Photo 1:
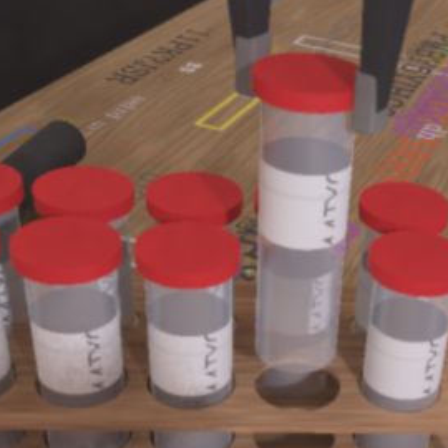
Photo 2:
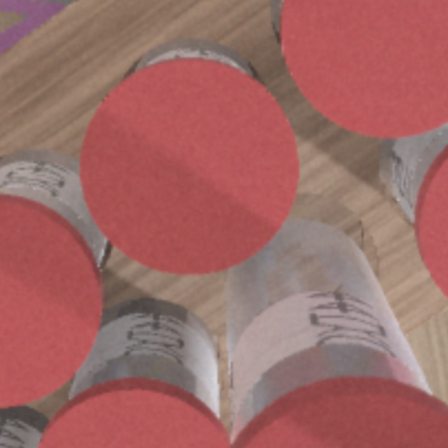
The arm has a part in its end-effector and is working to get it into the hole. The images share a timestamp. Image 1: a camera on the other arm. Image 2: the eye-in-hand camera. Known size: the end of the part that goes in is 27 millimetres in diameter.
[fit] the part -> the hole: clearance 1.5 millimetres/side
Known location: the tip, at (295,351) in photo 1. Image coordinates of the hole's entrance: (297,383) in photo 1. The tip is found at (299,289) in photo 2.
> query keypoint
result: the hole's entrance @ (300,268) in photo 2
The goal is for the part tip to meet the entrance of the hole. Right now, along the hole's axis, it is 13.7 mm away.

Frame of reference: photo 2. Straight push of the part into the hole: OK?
Not yet. Move the part 1.4 mm to the right. Then push it straight in.
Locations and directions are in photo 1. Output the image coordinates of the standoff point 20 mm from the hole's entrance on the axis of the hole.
(300,337)
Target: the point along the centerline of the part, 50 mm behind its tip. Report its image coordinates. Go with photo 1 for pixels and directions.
(302,219)
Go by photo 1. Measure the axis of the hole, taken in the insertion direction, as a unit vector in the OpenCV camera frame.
[-0.10, 0.79, 0.61]
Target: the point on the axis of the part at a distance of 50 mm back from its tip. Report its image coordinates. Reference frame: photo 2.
(323,386)
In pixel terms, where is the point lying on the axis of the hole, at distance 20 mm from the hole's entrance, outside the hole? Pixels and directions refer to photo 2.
(309,298)
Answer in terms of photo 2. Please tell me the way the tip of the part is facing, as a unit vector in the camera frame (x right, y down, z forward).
[0.00, -0.18, 0.98]
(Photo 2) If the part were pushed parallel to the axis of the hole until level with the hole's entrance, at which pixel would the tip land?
(293,270)
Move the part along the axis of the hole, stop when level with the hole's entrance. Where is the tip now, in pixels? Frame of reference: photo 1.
(293,382)
